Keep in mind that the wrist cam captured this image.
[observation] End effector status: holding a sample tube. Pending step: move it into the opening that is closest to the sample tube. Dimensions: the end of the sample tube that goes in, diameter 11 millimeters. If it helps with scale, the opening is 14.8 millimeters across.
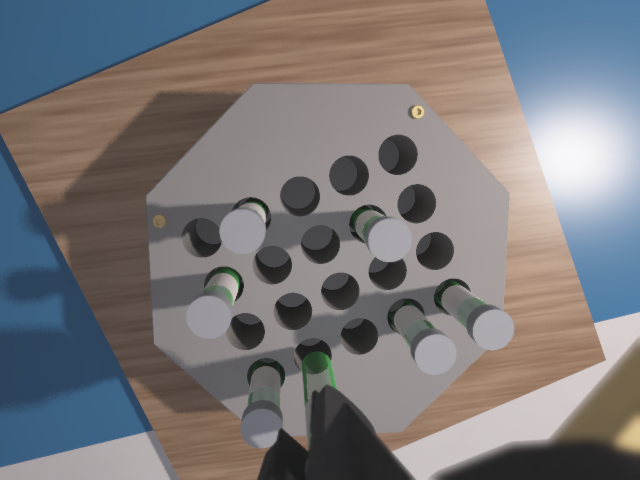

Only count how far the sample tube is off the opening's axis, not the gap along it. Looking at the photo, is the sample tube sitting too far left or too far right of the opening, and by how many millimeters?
Too far right, 1 mm
